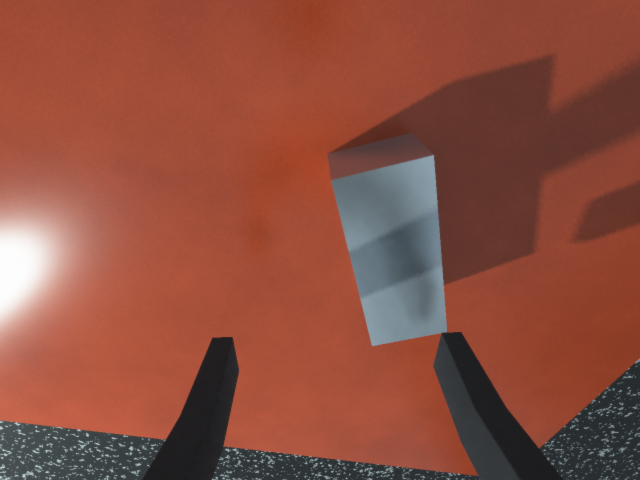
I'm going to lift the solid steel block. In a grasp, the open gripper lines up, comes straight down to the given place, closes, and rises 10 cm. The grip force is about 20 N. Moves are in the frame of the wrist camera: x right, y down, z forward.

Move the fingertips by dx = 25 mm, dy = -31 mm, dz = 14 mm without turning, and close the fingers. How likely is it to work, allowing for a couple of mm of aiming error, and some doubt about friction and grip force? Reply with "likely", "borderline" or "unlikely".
likely
